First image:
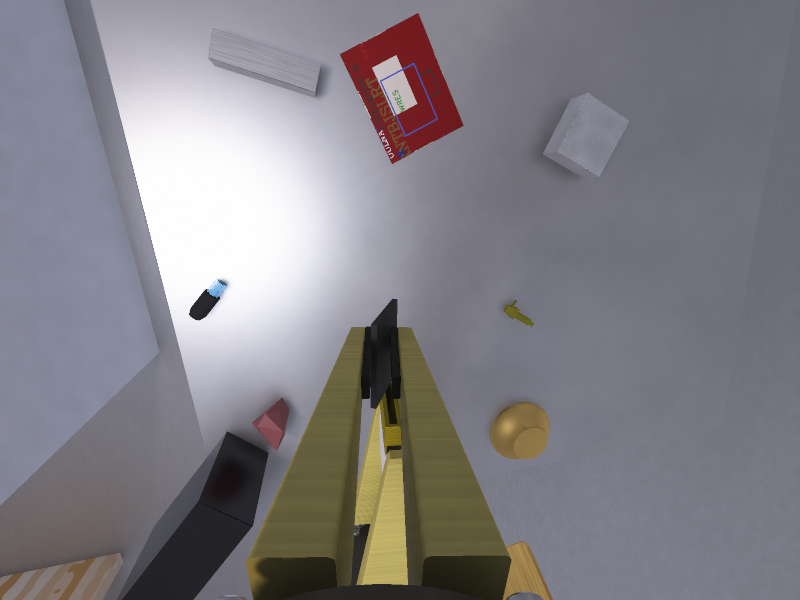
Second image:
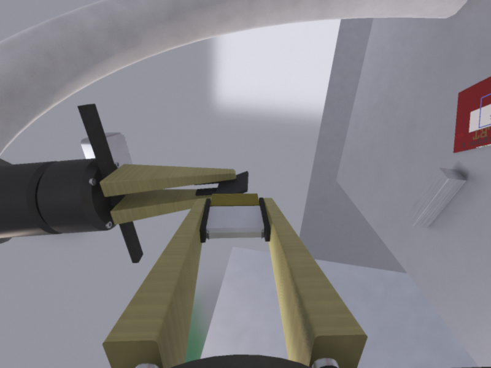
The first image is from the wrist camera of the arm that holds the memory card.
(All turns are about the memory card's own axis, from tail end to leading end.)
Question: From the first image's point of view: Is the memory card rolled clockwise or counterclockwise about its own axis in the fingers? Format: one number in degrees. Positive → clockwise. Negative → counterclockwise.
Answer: 18

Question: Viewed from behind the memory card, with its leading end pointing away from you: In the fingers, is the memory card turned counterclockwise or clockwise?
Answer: clockwise

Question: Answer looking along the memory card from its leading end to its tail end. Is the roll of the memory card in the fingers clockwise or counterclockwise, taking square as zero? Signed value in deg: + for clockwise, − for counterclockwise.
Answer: -18
